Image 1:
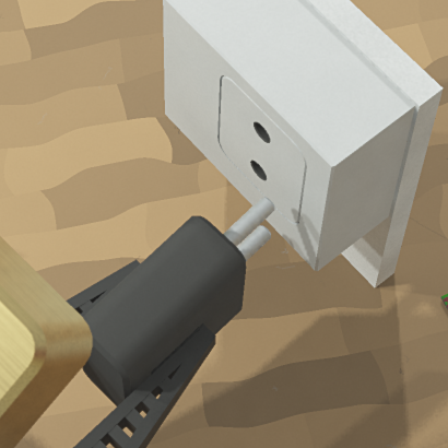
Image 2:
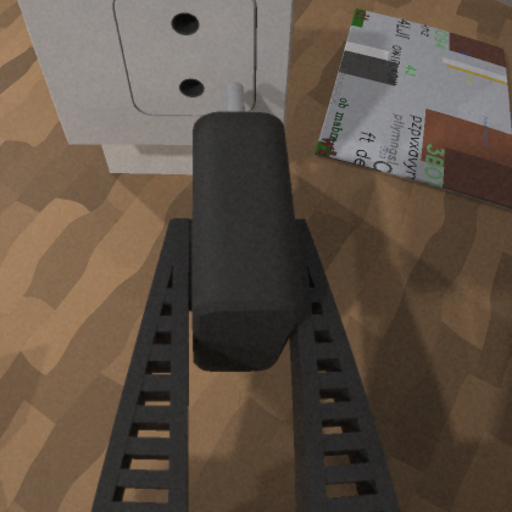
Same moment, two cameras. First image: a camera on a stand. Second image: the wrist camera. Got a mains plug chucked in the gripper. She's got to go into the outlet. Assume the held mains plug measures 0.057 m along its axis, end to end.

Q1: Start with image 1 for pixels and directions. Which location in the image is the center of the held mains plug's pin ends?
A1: (268, 216)

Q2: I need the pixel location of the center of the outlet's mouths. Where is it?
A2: (260, 151)

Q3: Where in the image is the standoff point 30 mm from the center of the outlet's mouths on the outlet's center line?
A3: (164, 222)

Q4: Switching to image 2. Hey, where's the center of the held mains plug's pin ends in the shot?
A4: (231, 115)

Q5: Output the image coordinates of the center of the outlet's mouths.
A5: (188, 57)

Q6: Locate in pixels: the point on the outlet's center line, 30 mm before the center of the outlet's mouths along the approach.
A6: (172, 153)

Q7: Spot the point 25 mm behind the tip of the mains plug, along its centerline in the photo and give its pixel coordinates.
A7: (235, 202)

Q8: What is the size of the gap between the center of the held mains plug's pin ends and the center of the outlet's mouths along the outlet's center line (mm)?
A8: 5.2

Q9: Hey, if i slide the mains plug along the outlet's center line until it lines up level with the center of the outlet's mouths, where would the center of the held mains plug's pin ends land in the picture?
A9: (232, 100)

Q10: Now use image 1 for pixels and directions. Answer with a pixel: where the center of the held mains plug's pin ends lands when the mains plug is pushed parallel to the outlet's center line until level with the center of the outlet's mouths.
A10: (284, 204)

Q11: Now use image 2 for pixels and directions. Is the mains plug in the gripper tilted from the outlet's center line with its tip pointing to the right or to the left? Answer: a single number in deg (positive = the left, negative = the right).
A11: +5.5

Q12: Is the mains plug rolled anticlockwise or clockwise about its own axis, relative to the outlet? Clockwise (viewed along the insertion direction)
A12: Clockwise

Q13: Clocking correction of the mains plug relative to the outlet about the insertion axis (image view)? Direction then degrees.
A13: CCW 4.0 deg

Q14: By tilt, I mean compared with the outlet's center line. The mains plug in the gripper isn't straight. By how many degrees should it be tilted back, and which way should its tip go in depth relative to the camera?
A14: 3.2°, tip away from the camera

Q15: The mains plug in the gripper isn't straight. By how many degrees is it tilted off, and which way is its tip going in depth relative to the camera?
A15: 3.2°, tip toward the camera

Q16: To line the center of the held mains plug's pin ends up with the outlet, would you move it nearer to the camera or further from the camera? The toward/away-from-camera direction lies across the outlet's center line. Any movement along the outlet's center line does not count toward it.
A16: Nearer

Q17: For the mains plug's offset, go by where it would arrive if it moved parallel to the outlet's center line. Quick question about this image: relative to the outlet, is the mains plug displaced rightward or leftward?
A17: It's displaced rightward.
